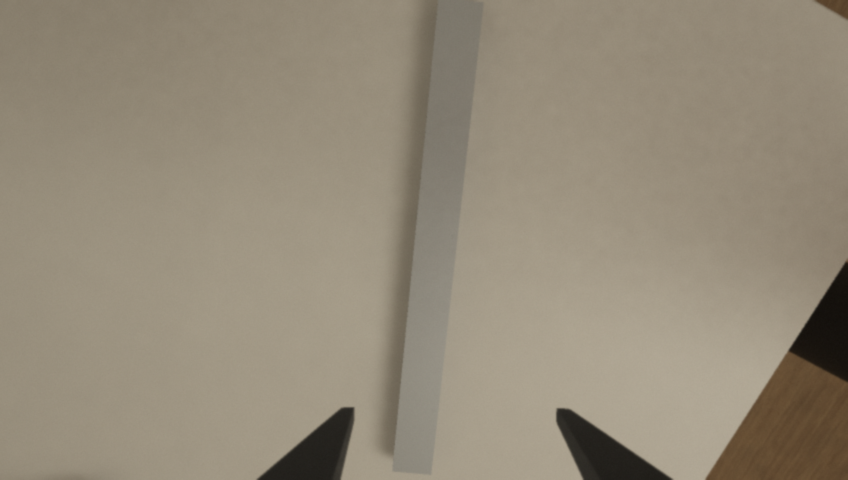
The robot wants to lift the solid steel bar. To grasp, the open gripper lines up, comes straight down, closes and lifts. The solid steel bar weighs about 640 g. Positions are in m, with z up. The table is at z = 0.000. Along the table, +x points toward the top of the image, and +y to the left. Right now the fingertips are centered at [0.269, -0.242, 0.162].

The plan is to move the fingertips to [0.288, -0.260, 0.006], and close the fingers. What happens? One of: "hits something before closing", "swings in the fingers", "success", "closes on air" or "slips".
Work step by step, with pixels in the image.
Open fingertips: [421, 245] and [517, 246]
Their height above the table: 0.006 m
Way in: a finger hits the solid steel bar at [421, 251].
Answer: hits something before closing

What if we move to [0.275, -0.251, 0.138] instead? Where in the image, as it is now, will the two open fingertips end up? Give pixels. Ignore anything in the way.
[394, 357] and [568, 358]

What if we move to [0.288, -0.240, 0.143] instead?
[356, 322] and [537, 323]

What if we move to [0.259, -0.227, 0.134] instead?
[321, 398] and [488, 399]

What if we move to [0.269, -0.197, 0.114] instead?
[248, 348] and [399, 349]

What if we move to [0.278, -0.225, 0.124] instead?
[320, 331] and [481, 332]

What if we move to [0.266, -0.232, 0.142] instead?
[331, 389] and [507, 390]
